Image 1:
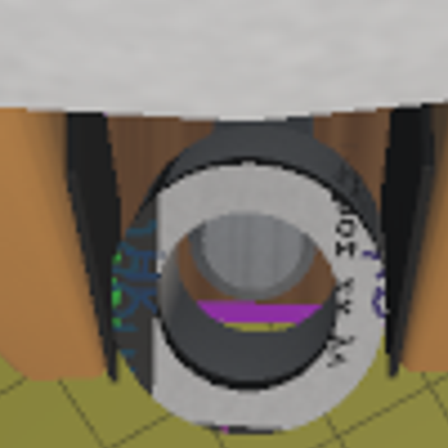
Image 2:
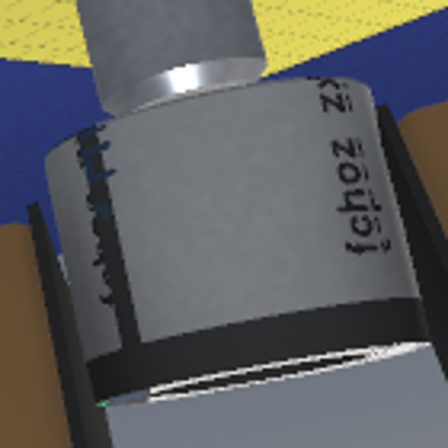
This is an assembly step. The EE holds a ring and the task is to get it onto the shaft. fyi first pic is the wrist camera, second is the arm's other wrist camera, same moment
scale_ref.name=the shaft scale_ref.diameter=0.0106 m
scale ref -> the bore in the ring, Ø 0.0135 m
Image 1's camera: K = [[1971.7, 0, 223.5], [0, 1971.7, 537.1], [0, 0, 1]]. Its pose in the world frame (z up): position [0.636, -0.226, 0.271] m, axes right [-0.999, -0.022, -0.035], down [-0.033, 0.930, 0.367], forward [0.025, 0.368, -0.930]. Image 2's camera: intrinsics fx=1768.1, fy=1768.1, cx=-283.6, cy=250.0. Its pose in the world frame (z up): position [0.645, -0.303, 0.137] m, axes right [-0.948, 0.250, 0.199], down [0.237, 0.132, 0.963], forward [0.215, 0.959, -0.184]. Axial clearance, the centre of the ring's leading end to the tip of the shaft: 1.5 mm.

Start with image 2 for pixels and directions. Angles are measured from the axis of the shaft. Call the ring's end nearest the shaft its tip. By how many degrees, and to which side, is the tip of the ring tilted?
2° to the right
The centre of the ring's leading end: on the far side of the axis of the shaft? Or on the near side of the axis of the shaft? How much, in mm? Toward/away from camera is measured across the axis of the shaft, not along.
1 mm to the far side
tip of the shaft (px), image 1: [252, 240]
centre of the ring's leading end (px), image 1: [258, 251]
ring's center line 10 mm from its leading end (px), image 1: [251, 282]
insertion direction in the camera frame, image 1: [0.04, -0.37, 0.93]
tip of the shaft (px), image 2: [188, 103]
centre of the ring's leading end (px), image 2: [202, 125]
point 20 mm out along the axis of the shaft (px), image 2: [269, 412]
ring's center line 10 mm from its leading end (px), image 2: [236, 278]
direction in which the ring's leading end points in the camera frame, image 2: [-0.17, -0.97, 0.17]
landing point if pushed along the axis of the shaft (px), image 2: [196, 103]
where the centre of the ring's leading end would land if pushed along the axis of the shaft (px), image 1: [259, 247]
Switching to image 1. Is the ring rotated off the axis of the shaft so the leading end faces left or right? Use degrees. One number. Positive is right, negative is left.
+2
